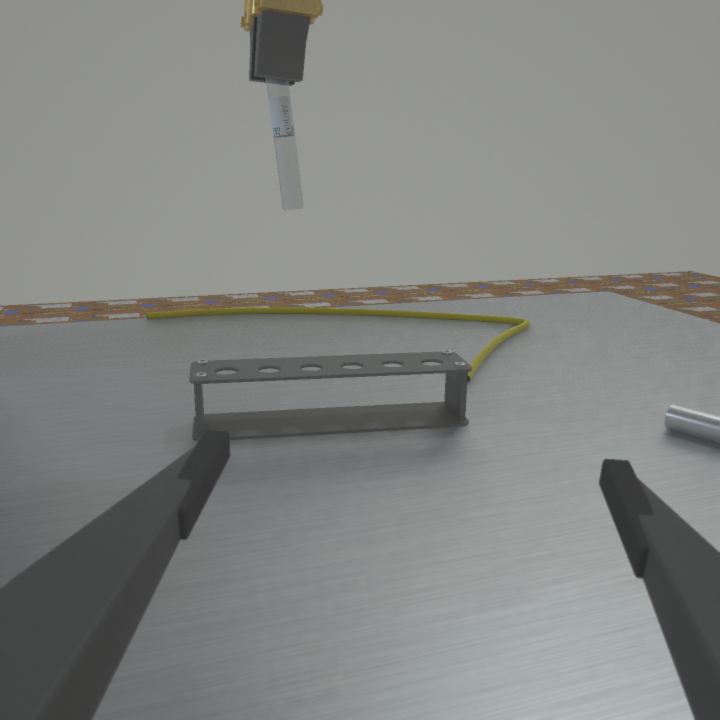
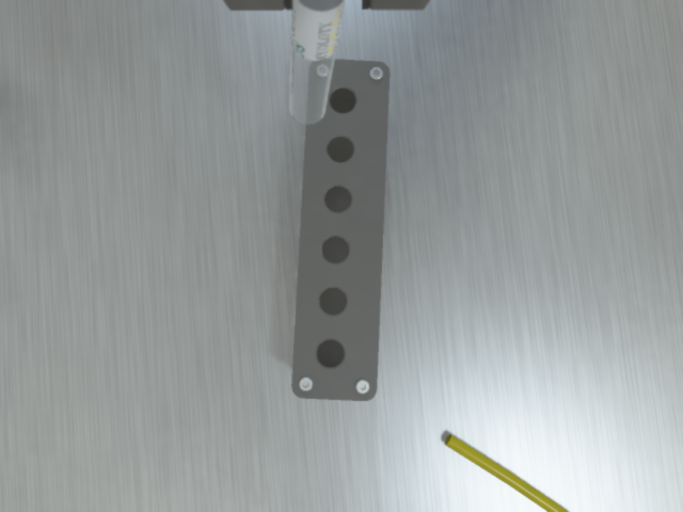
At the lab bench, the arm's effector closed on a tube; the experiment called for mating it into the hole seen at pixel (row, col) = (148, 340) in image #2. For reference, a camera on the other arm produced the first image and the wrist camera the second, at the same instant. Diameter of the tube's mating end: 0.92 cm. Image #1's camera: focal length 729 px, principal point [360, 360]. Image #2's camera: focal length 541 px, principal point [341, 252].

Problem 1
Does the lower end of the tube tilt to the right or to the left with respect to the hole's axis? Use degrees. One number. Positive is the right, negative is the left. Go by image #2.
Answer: -5
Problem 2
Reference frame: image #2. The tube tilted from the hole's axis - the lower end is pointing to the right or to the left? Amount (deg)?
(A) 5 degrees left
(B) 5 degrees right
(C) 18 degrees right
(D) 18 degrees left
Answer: A
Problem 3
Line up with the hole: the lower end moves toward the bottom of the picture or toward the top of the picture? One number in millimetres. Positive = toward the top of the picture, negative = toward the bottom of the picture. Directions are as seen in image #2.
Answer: 11.2
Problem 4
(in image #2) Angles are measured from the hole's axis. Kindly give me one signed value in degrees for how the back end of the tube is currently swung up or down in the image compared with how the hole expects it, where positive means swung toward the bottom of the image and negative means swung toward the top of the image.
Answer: -6°
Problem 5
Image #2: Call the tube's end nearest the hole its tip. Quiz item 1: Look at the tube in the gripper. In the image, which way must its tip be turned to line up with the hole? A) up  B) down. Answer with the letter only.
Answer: A
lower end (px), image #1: [293, 209]
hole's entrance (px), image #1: [269, 368]
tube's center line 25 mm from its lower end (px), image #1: [285, 149]
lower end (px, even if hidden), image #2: [307, 109]
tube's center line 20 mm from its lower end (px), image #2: [311, 67]
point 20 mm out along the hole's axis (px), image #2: [341, 133]
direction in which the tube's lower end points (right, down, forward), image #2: [-0.11, 0.19, 0.98]
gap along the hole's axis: 74.5 mm
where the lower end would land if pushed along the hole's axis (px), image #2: [315, 176]
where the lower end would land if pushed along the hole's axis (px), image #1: [295, 373]
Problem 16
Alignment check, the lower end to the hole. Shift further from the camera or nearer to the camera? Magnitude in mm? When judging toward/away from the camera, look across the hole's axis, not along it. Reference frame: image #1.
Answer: further, 8.1 mm
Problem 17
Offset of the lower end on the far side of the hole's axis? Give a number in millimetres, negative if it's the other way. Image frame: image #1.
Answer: -8.1
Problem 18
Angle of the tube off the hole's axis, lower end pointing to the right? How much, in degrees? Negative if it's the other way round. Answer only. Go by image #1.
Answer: 7
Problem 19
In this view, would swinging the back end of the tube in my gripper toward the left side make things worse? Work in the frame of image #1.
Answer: Yes
